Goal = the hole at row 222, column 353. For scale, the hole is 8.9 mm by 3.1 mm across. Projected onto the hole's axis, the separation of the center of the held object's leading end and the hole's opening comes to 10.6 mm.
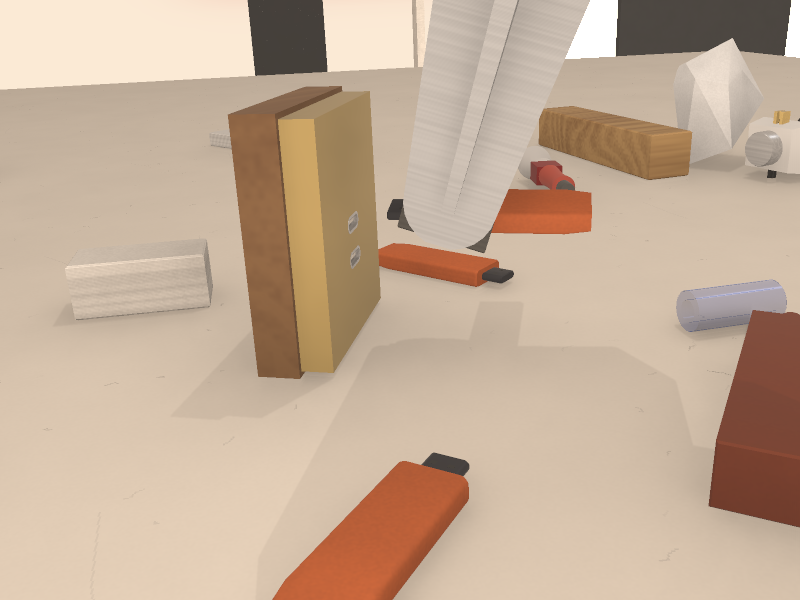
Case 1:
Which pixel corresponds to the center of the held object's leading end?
[390, 209]
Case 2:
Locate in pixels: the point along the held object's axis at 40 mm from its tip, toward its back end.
[553, 211]
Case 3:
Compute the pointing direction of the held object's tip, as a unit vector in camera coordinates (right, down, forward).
[-0.98, -0.03, 0.20]
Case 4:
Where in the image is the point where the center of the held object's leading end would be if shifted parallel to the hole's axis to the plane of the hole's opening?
[348, 209]
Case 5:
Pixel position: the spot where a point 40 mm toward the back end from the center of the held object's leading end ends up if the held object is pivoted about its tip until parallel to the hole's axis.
[553, 211]
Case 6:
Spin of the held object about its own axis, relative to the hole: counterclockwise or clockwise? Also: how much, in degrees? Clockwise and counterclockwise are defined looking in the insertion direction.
counterclockwise, 13 degrees
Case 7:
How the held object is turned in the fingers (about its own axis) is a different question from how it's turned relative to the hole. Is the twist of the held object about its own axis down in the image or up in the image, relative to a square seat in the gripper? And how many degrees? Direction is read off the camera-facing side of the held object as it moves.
down, 10 degrees
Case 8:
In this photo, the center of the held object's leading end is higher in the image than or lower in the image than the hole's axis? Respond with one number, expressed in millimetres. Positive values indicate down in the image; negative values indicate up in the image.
-3
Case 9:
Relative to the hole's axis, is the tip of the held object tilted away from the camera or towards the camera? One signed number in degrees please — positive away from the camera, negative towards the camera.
0
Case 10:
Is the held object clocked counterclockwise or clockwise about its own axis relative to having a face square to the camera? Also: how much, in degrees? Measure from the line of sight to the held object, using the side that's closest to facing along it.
counterclockwise, 28 degrees
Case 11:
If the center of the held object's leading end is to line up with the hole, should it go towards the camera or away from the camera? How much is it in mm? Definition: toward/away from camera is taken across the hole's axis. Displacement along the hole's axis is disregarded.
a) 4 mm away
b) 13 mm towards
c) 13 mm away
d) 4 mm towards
a
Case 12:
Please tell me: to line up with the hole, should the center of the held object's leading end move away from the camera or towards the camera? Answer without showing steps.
away
